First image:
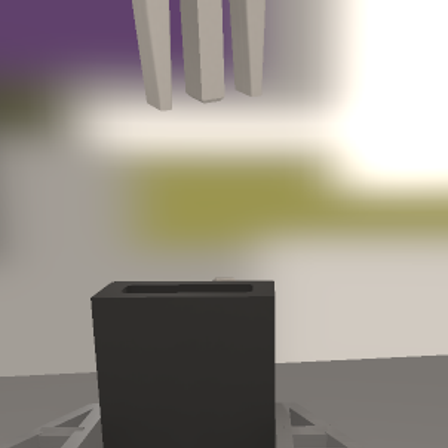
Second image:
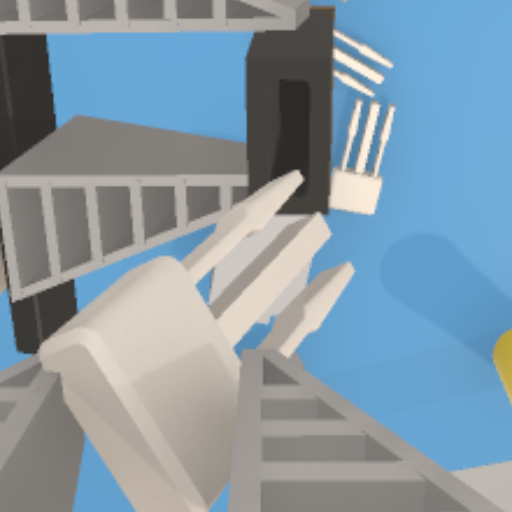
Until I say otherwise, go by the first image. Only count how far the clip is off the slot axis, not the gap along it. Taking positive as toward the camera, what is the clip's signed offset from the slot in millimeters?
-3.8 mm
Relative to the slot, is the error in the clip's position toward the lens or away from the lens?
Away from the lens
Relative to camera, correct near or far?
Near
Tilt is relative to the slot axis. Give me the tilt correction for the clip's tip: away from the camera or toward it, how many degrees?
Toward the camera, 19°
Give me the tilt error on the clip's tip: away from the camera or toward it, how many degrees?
Away from the camera, 19°
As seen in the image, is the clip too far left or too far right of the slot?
Too far right
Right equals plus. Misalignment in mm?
3.1 mm
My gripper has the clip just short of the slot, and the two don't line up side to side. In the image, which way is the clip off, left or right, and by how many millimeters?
Right, 3.1 mm
